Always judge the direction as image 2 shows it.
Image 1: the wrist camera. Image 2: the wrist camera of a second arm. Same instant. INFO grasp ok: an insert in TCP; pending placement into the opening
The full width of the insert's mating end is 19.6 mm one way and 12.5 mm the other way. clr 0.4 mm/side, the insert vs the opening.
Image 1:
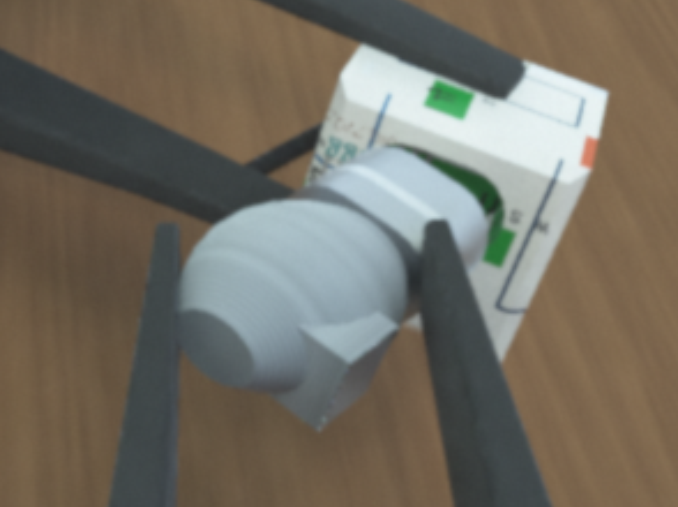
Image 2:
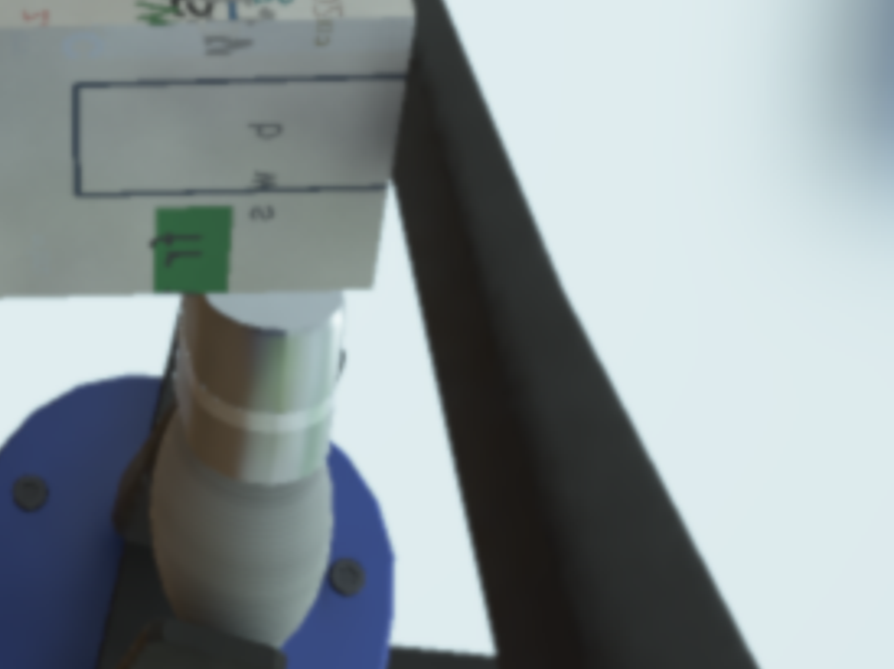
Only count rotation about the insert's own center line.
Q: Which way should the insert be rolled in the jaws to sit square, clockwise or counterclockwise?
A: clockwise
